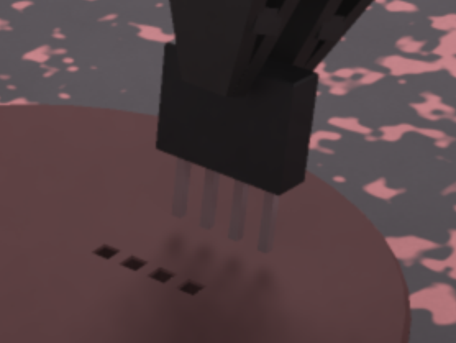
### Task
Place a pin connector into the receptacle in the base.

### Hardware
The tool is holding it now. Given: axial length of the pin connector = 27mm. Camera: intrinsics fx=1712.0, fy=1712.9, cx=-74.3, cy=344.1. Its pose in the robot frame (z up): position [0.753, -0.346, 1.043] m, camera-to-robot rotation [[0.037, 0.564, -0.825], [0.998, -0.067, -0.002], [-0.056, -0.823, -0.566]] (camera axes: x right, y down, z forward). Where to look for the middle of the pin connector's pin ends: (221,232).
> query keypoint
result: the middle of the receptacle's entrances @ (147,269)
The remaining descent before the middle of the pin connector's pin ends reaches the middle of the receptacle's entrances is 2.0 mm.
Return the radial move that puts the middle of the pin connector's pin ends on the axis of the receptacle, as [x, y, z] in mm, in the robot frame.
[5.5, -11.4, 0.0]
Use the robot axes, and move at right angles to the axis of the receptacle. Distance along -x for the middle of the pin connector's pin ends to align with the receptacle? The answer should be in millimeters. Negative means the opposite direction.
-6
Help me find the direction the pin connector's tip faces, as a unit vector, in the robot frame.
[0.04, -0.07, -1.00]
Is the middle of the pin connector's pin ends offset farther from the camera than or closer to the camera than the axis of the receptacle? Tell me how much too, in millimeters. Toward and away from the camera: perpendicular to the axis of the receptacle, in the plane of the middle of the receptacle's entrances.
farther, 7 mm
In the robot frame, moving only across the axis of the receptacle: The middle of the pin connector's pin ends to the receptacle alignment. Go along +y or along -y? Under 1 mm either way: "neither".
-y
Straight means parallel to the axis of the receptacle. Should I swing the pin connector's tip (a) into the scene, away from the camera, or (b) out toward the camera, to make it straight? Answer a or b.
a
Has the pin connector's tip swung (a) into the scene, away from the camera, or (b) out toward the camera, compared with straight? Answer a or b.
b
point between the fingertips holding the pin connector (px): (236,89)
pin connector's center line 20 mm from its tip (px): (235,105)
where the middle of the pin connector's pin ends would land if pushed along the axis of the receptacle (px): (220,243)
